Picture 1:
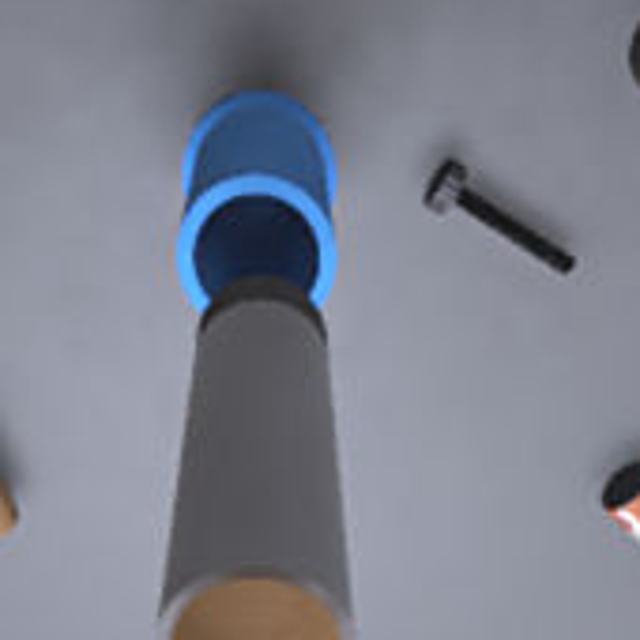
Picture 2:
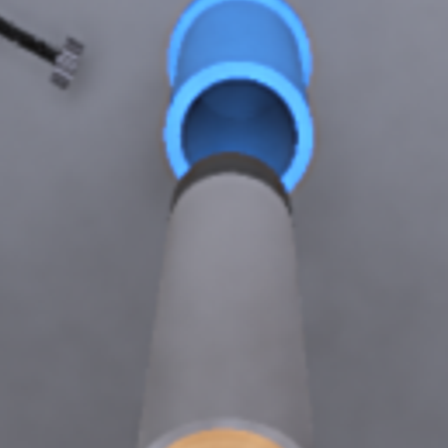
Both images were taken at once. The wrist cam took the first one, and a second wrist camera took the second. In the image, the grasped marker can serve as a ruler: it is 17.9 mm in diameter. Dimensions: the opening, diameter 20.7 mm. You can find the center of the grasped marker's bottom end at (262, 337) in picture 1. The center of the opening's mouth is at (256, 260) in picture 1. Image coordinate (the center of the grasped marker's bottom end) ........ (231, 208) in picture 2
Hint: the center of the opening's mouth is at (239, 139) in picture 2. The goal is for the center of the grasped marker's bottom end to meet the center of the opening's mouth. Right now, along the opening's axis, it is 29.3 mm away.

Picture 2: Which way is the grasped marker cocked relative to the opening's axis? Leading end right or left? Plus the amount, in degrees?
0.0°

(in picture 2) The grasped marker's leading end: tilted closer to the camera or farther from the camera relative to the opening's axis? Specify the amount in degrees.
0.0°
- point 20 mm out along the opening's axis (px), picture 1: (255, 310)
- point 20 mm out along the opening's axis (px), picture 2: (238, 184)
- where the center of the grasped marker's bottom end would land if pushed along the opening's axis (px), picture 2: (232, 138)
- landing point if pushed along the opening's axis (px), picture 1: (263, 261)
